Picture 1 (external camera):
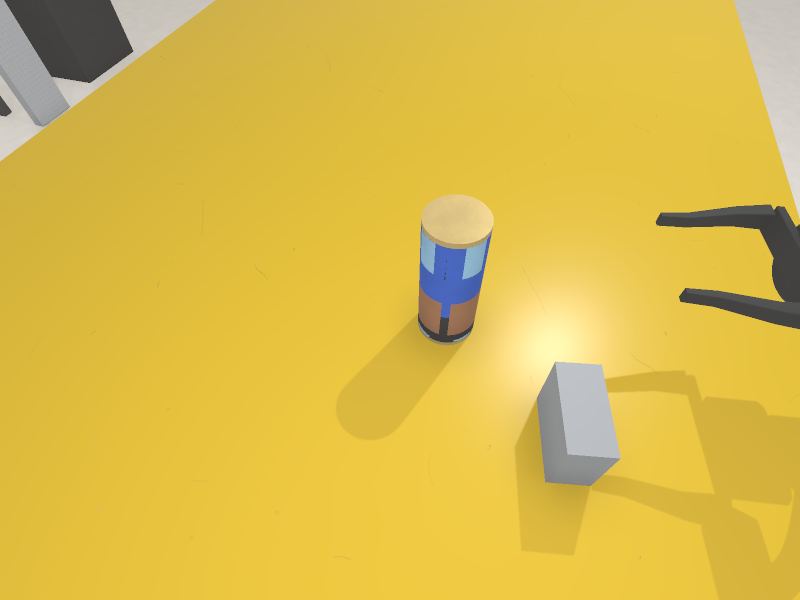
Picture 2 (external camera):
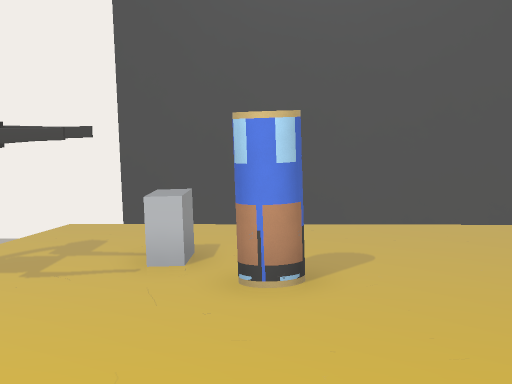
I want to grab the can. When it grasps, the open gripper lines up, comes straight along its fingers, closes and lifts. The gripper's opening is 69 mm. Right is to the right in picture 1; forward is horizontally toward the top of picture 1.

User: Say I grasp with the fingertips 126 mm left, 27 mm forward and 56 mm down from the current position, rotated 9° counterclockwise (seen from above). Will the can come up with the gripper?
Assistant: No.
